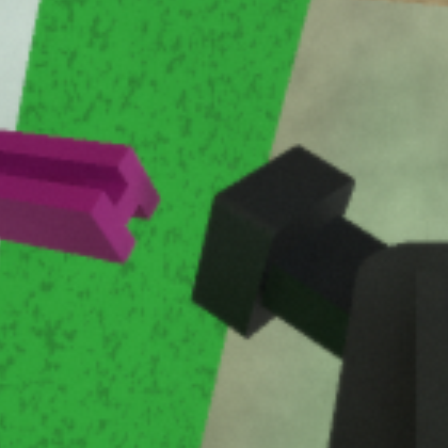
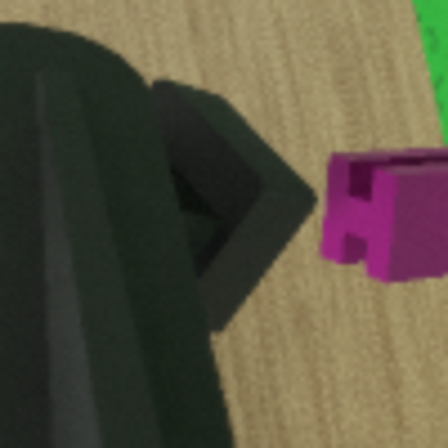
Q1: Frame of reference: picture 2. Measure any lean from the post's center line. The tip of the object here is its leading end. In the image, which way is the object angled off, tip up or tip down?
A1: Tip down
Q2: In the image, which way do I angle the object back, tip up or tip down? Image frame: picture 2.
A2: Tip up
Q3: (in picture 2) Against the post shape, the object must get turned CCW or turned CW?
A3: CCW
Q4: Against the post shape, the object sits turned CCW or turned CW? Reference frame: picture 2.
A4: CW
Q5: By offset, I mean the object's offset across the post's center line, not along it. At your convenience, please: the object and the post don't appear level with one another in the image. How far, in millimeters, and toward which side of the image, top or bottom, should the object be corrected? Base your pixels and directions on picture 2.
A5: Toward the bottom, 1.8 mm
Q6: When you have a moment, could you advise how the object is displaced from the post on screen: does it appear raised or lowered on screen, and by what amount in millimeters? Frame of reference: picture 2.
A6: Raised, 1.8 mm
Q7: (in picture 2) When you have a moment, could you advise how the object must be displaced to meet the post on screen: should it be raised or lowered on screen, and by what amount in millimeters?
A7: Lowered, 1.8 mm
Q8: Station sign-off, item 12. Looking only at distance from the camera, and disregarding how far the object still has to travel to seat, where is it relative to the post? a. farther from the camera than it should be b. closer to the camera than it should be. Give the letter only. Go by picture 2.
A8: a
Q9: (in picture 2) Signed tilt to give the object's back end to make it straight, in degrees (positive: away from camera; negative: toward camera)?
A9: +19°
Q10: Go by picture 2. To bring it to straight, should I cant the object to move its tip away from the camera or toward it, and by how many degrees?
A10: Tip toward the camera, 19°
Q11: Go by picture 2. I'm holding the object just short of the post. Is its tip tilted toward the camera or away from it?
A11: Away from the camera.
